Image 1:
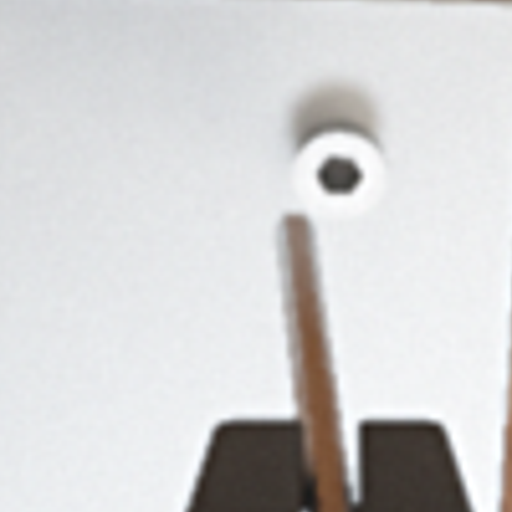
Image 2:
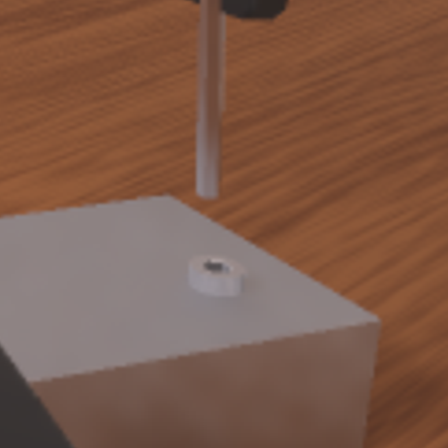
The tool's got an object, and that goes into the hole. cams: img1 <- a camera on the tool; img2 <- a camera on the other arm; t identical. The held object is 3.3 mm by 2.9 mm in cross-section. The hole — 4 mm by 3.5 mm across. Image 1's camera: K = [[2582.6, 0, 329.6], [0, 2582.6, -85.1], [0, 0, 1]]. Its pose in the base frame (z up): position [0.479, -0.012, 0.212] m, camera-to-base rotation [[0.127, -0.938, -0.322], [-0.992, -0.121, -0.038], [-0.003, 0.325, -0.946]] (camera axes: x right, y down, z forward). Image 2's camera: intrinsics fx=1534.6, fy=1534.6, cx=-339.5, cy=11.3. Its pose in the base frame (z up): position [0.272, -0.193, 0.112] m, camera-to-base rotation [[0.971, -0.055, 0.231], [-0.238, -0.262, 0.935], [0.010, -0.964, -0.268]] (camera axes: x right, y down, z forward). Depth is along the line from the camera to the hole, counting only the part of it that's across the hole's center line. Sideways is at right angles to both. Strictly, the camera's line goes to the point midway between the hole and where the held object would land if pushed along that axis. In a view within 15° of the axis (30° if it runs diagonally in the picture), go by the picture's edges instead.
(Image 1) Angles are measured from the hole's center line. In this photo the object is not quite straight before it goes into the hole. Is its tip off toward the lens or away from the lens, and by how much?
Toward the lens, 10°
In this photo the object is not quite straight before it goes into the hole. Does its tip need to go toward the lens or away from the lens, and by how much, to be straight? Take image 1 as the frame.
Away from the lens, 10°
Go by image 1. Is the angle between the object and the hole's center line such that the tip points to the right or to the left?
left
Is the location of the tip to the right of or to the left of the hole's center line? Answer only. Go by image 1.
left
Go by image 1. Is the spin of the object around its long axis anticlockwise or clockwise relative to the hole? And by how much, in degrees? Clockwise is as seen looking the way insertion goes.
Hard to tell from this view: probably between 15° clockwise and 17° anticlockwise. A closer look or another angle would help.
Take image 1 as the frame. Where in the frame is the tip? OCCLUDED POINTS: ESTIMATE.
(294, 225)
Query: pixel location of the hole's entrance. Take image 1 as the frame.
(339, 176)
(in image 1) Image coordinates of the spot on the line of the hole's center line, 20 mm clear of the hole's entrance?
(339, 291)
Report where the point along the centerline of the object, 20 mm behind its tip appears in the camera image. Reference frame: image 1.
(315, 394)
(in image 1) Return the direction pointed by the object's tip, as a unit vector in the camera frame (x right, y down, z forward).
[-0.09, -0.49, 0.87]
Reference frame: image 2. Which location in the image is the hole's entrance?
(217, 266)
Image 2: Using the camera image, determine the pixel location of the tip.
(208, 193)
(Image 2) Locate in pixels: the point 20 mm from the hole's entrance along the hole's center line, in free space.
(233, 129)
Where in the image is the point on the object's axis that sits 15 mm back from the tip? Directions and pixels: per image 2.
(210, 97)
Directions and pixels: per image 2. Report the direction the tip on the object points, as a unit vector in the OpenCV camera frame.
[0.13, 0.90, 0.41]
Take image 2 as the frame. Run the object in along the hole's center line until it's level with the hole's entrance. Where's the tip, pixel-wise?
(201, 256)
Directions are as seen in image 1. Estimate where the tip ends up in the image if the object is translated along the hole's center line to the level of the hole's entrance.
(296, 174)
